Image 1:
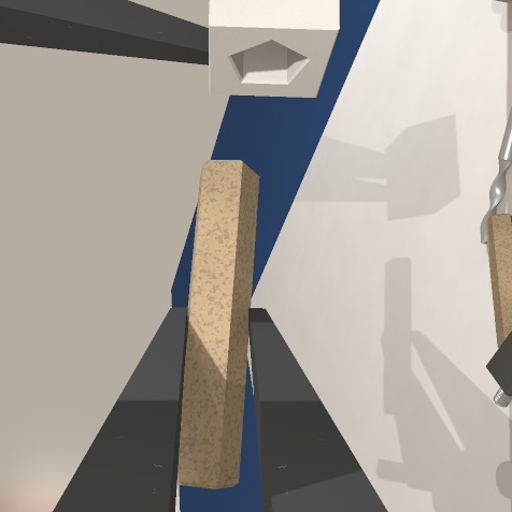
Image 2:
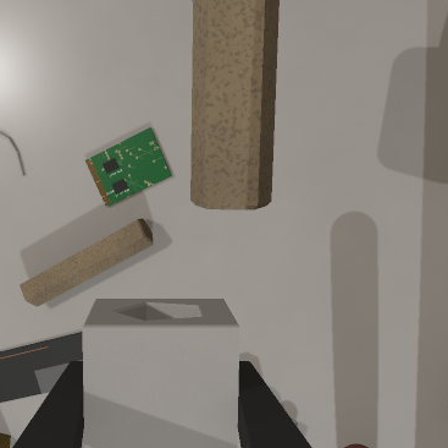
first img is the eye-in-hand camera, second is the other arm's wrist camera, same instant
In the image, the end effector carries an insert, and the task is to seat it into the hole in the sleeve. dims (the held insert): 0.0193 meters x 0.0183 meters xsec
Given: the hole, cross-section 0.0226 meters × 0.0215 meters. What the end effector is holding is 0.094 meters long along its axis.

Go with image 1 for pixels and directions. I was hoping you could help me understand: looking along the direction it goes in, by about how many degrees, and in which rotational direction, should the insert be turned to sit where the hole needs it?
24° counterclockwise
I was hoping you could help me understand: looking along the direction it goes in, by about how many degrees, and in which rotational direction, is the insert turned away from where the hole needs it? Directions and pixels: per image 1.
24° clockwise
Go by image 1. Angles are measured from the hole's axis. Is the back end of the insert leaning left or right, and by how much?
Left, 3°
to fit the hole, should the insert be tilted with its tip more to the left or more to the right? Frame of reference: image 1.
left
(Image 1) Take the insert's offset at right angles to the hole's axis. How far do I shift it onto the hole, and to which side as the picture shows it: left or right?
11 mm to the right
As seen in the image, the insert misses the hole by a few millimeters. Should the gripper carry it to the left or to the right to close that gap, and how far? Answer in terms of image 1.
To the right, 11 mm
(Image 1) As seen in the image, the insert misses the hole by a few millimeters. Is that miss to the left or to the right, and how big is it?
To the left, 11 mm
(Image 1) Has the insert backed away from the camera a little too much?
Yes
